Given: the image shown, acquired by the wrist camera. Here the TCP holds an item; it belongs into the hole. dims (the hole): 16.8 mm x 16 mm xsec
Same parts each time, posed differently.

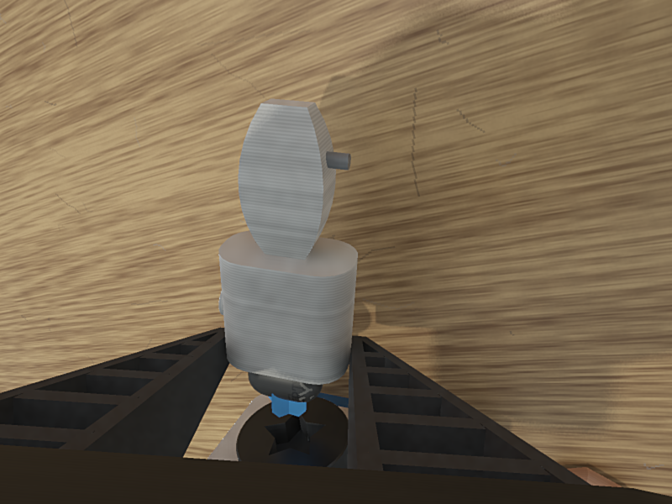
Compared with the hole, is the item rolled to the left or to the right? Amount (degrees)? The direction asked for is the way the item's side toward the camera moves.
9° right
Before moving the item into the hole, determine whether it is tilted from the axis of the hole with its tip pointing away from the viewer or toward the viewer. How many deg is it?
5° away
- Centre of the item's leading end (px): (288, 407)

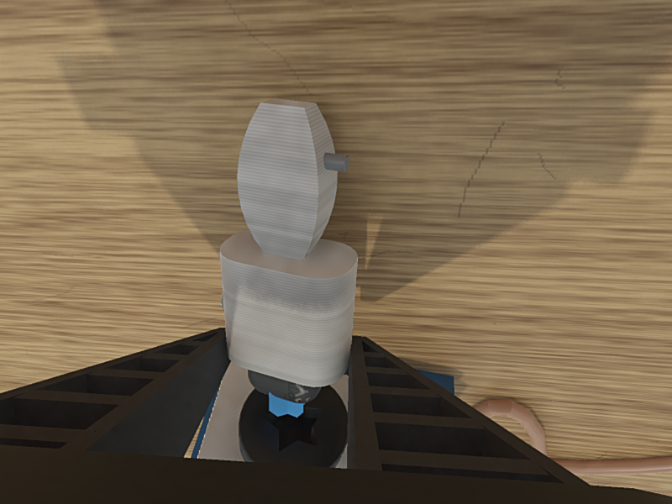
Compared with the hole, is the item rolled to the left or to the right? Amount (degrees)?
14° left
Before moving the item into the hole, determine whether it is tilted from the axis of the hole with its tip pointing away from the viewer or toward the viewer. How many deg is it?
20° toward
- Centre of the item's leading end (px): (288, 407)

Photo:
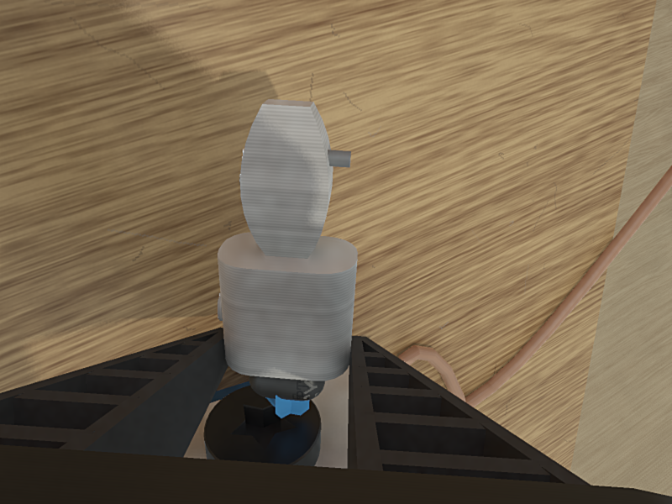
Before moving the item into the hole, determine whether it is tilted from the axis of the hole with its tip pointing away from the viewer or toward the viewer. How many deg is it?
0°
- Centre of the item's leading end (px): (288, 407)

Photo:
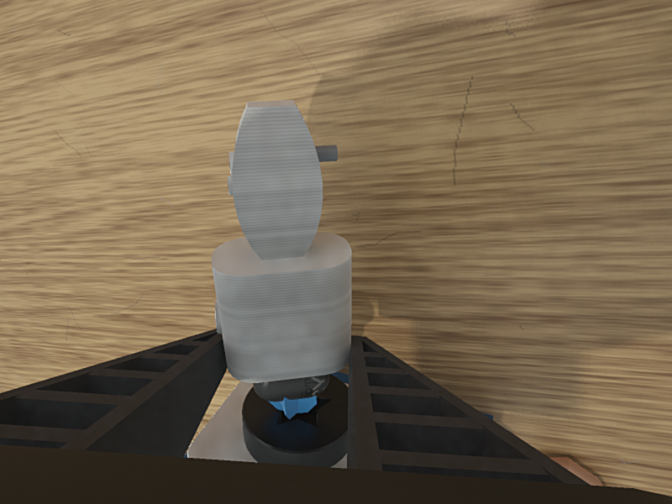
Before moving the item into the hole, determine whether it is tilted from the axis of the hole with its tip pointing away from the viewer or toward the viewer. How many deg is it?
0°
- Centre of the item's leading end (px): (293, 406)

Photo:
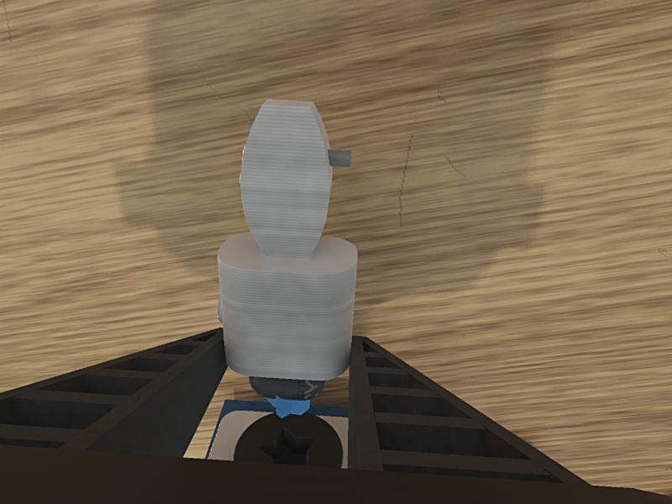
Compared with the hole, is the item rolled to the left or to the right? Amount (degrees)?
0°
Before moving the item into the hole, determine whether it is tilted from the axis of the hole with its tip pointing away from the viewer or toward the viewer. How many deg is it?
0°
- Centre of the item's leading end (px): (288, 407)

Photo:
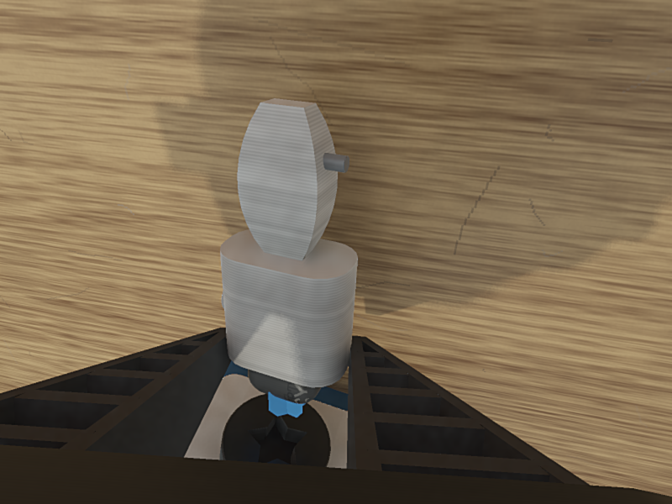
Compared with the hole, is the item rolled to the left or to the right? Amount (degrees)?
9° left
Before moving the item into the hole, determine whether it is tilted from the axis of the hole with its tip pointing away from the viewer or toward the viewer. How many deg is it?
12° toward
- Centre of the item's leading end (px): (288, 407)

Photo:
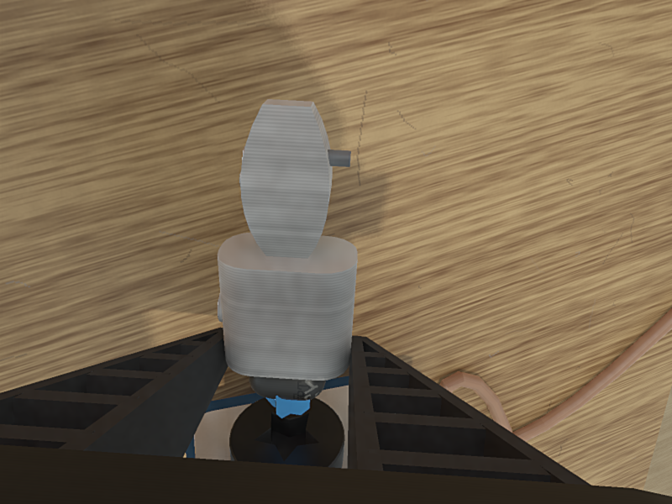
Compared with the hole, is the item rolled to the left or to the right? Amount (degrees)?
20° left
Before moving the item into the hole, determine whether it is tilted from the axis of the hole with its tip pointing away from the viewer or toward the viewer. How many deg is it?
0°
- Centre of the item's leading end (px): (288, 407)

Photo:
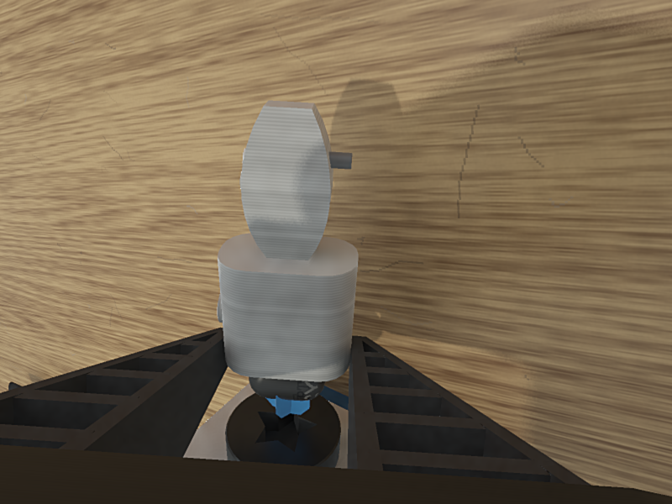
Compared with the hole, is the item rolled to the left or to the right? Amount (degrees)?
28° right
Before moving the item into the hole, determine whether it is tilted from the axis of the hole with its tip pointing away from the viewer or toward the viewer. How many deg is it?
1° away
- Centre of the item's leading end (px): (288, 406)
